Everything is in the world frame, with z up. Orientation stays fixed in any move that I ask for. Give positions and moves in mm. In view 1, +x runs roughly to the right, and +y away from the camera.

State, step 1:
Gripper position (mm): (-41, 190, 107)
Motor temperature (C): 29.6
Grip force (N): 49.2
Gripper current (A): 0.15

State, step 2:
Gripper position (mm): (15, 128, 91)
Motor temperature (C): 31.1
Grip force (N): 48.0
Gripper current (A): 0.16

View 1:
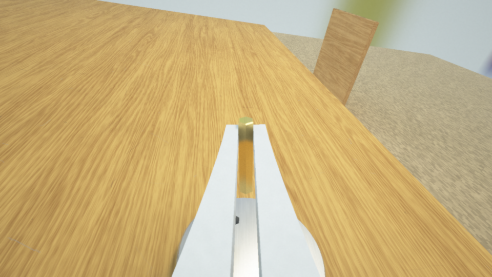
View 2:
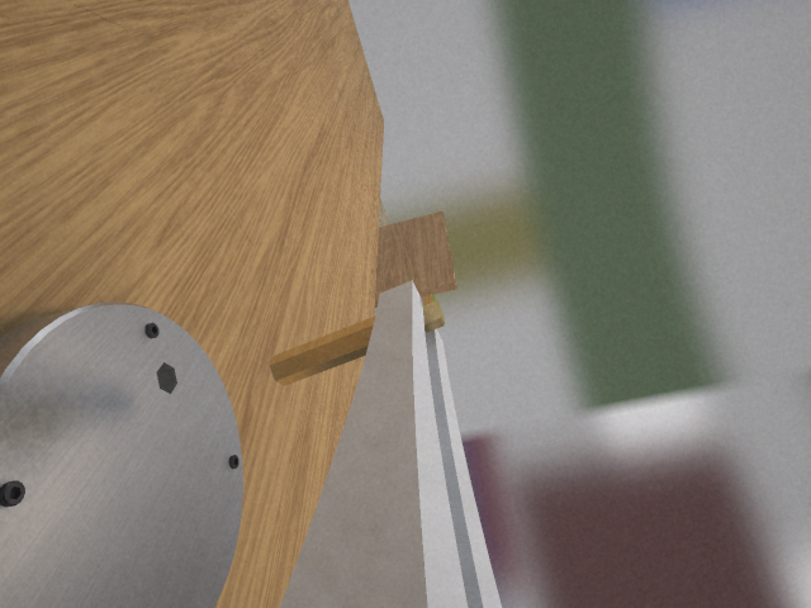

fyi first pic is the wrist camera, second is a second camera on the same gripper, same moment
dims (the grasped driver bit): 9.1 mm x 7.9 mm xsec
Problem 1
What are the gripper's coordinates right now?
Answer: (15, 128, 91)
